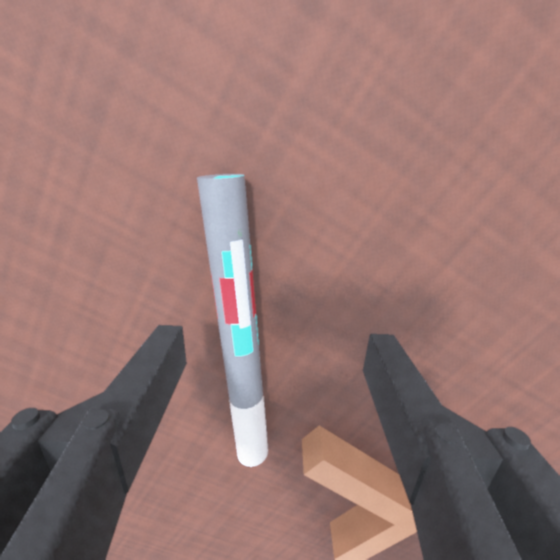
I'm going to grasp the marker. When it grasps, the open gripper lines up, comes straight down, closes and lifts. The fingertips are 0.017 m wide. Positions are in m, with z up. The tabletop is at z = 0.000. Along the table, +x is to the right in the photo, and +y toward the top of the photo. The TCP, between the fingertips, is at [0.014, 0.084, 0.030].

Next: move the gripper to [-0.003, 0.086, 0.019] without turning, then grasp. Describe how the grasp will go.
The fingers miss it, and close on air.

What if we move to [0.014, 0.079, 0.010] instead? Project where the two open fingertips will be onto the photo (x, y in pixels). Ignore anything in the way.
[200, 327] and [352, 333]
